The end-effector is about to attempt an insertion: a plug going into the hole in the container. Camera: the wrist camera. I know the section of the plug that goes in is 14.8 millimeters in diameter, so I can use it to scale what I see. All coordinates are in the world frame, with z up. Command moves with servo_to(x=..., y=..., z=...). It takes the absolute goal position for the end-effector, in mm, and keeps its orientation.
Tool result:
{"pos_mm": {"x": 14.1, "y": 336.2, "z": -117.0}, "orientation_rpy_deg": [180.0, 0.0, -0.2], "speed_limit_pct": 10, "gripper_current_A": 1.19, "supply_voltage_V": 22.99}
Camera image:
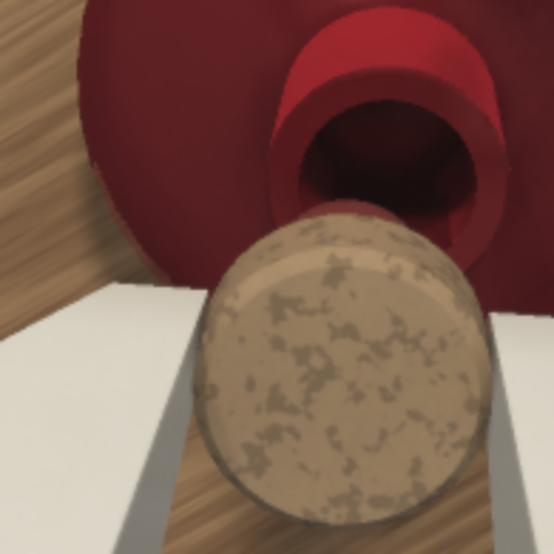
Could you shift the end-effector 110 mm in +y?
servo_to(x=14.1, y=446.2, z=-117.0)
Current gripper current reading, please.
1.19 A
